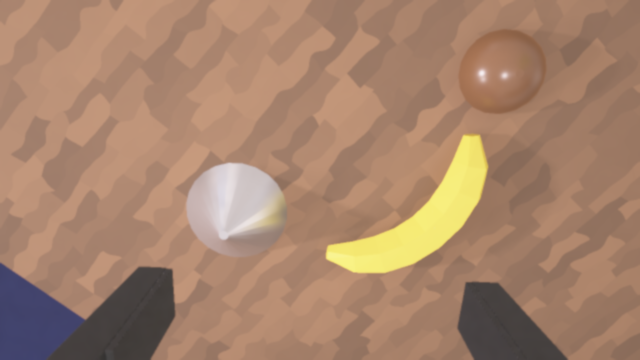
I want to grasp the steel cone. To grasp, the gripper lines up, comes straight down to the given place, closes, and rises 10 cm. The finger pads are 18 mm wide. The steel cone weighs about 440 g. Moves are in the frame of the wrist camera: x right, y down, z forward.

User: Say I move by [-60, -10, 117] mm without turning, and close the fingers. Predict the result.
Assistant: It slips out of the fingers as they lift.

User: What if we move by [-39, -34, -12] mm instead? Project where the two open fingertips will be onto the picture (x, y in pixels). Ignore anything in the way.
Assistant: [29, 189] and [346, 204]

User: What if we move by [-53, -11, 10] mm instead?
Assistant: [36, 253] and [302, 266]

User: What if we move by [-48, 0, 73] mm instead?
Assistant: [136, 251] and [318, 259]

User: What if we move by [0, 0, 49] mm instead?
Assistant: [215, 260] and [421, 270]
